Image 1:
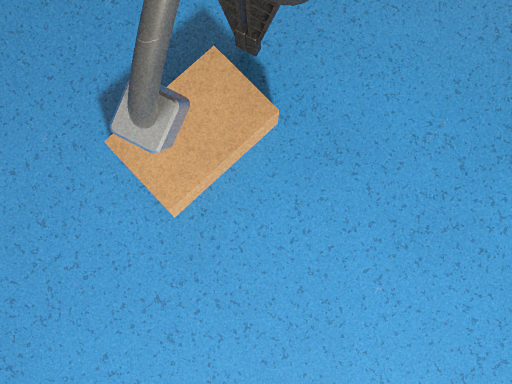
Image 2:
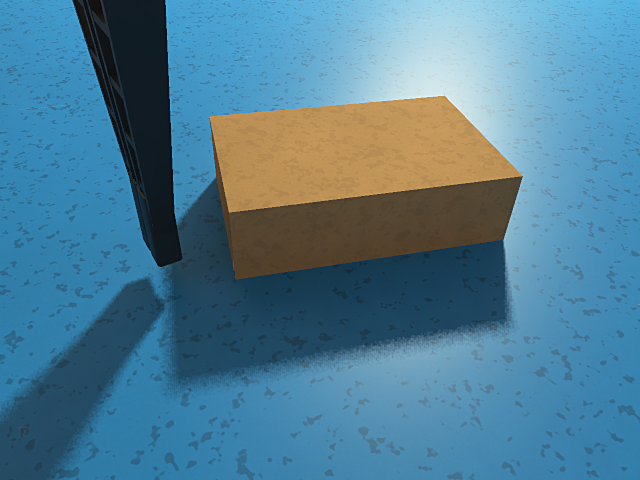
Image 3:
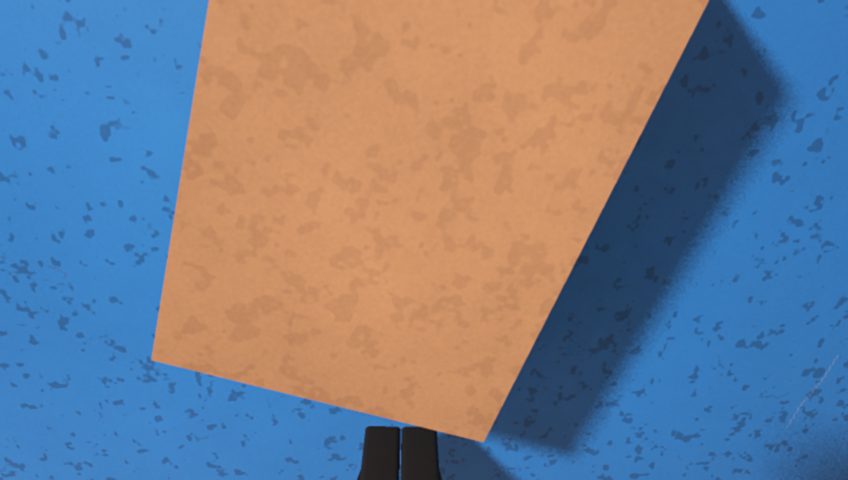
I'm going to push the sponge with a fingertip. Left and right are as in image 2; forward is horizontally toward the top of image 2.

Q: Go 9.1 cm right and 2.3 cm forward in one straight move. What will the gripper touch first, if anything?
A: The sponge
